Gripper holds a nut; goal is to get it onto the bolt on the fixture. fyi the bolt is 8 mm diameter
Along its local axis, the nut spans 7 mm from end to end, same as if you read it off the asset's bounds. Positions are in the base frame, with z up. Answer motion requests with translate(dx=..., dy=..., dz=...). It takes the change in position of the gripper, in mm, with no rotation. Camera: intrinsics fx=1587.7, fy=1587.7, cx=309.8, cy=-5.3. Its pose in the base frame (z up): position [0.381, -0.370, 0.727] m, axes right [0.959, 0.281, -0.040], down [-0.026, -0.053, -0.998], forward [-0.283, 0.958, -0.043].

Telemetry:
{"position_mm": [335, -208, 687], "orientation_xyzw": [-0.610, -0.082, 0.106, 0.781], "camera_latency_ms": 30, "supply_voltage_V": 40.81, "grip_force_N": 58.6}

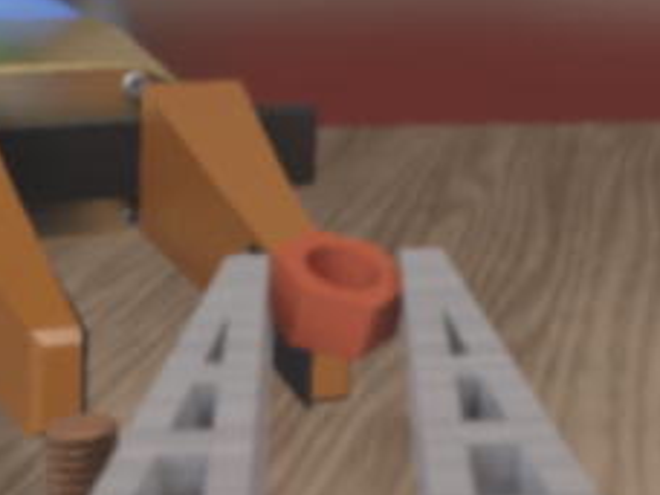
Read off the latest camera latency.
30 ms
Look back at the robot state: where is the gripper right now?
[335, -208, 687]
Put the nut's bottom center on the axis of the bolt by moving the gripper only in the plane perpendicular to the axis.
translate(dx=-25, dy=-9, dz=0)
